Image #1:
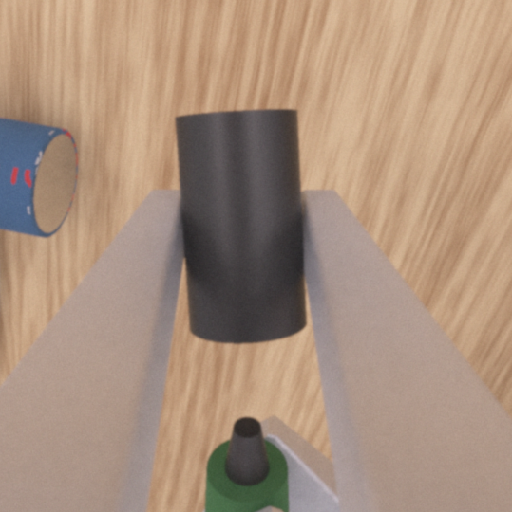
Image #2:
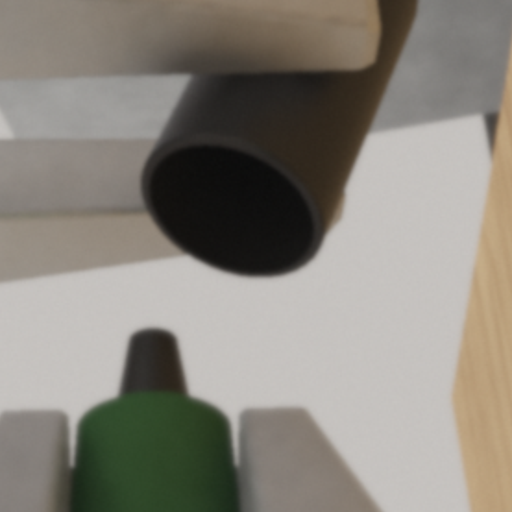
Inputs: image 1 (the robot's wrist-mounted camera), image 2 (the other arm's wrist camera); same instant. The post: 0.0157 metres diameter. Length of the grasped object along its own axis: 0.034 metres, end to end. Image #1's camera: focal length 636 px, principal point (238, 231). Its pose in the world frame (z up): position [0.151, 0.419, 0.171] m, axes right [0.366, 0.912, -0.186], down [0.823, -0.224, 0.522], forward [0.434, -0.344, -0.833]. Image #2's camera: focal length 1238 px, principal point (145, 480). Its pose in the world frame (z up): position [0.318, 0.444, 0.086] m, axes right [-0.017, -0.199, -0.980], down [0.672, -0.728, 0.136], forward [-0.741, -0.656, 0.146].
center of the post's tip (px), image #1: (247, 427)
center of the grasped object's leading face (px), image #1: (248, 326)
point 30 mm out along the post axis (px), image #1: (247, 274)
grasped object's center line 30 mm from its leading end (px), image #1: (237, 142)
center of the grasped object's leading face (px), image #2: (230, 212)
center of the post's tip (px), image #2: (153, 341)
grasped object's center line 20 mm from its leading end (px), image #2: (292, 78)
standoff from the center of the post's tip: 14.8 mm
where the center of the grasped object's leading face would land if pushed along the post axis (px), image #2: (235, 339)
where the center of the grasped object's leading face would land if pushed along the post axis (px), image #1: (247, 393)
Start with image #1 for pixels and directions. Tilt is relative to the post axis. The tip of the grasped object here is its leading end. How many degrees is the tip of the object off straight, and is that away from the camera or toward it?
22°, toward the camera
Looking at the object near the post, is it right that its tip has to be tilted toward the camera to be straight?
No
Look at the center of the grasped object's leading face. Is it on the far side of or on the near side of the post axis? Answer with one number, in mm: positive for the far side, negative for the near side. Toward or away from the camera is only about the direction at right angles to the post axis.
7.7
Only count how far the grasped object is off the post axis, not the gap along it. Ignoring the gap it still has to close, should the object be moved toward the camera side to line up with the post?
Yes
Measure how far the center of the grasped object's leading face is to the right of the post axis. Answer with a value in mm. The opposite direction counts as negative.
0.1
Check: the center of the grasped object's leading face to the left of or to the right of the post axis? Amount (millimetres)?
right, 0.1 mm
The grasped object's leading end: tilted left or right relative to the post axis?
right
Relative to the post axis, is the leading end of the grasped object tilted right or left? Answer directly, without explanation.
right
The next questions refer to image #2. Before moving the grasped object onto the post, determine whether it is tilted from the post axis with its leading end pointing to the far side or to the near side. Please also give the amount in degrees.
near side, 4°
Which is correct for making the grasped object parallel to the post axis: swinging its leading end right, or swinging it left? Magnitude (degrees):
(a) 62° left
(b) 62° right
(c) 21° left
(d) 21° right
d
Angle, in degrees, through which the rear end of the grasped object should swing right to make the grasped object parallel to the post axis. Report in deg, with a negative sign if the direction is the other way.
-21
